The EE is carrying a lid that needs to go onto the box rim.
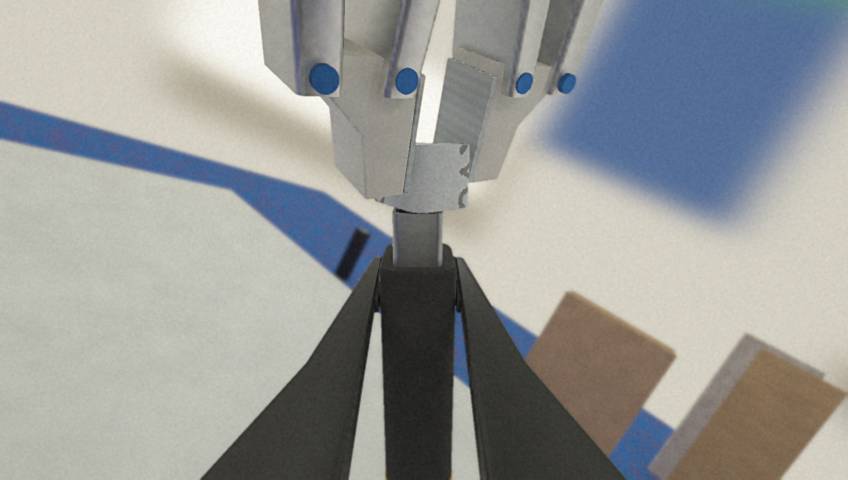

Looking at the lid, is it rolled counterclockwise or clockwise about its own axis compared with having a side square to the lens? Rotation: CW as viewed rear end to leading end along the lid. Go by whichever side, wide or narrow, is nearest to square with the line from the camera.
counterclockwise
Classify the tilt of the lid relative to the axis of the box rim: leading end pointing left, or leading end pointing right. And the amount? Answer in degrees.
0 deg
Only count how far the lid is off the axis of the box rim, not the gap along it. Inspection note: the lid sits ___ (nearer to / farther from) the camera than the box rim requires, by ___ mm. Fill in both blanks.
Farther from, 2.9 mm
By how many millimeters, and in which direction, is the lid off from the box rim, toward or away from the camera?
2.9 mm away from the camera
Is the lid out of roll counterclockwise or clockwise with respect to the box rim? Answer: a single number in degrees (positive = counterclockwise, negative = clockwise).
34
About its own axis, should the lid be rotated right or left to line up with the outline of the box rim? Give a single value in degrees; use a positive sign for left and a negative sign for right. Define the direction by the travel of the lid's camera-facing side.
34
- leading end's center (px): (419, 203)
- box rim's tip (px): (417, 206)
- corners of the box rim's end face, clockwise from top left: (397, 199), (439, 199), (443, 213), (391, 213)
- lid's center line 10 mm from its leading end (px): (419, 164)
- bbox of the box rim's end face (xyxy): [391, 199, 443, 213]
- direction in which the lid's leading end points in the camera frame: [0.00, 0.96, 0.27]
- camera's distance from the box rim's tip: 9.9 cm
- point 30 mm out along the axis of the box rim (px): (417, 77)
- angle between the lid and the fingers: 21 deg
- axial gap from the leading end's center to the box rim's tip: 0.1 mm
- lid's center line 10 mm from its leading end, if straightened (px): (419, 164)
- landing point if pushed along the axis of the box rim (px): (419, 204)
